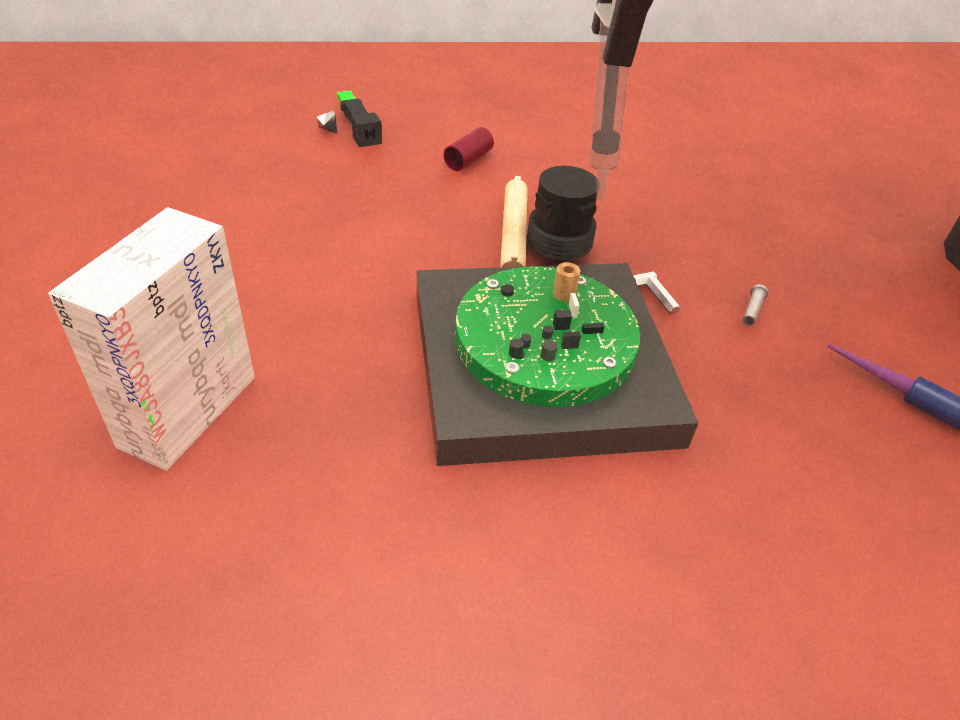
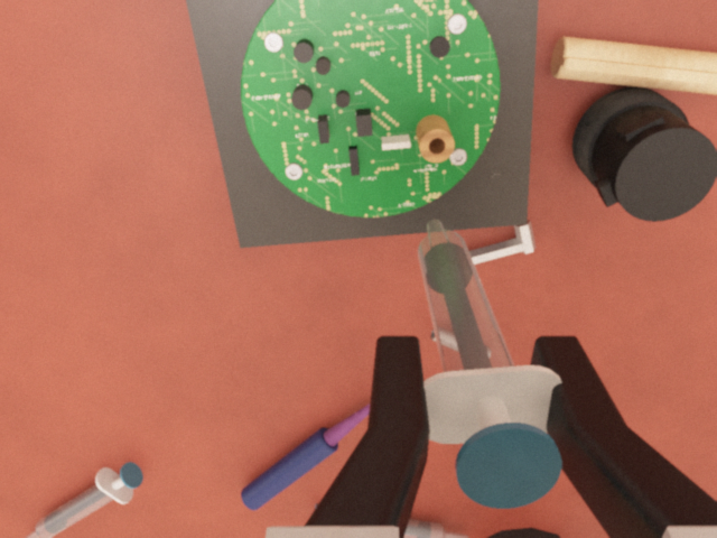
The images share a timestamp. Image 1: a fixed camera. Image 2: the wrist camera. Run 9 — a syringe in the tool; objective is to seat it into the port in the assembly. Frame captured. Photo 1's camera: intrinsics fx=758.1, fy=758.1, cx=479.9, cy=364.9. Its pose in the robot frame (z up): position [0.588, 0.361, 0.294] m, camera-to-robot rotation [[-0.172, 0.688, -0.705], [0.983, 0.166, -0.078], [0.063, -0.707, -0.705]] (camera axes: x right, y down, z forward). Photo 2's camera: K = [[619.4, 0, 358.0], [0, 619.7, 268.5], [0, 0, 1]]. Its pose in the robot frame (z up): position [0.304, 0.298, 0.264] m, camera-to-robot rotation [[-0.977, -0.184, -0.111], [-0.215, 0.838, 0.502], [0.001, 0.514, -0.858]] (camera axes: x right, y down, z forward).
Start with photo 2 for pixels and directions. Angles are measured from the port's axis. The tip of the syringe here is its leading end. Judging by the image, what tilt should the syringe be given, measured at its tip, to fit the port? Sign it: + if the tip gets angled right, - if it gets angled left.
1.7°
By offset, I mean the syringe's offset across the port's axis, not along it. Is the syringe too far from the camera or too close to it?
Too far from the camera, by 5.8 mm.
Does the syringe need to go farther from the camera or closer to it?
Closer to the camera, by 5.8 mm.
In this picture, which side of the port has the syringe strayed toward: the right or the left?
It has strayed toward the left.
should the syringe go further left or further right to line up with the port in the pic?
further right
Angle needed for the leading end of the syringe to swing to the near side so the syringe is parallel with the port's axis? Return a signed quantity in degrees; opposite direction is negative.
5.1
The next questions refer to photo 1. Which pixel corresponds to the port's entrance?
x=568, y=269
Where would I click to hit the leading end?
x=600, y=197
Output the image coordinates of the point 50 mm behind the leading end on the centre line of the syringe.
x=609, y=98
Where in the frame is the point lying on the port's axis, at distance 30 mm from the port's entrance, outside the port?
x=577, y=222
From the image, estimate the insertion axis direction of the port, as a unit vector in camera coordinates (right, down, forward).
[-0.06, 0.71, 0.70]
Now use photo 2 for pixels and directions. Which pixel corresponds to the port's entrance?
x=437, y=146
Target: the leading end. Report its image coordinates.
x=434, y=226
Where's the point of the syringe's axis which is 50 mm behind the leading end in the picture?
x=459, y=307
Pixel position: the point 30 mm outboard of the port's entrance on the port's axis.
x=447, y=178
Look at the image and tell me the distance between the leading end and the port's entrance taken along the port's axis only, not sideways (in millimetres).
48.2 mm
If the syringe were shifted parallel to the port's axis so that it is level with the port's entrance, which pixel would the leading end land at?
x=420, y=166
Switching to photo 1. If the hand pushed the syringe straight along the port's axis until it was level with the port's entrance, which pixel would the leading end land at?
x=584, y=276
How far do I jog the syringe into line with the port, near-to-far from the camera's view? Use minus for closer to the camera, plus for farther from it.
+3.4 mm
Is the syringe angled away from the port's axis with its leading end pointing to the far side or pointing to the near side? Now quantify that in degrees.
far side, 1.3°
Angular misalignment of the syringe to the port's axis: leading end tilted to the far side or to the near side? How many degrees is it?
far side, 1.3°
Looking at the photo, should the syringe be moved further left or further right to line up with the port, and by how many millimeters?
Further left, 9.0 mm
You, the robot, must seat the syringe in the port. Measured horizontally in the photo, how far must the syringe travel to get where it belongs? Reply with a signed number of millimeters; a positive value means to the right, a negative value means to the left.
-9.0 mm
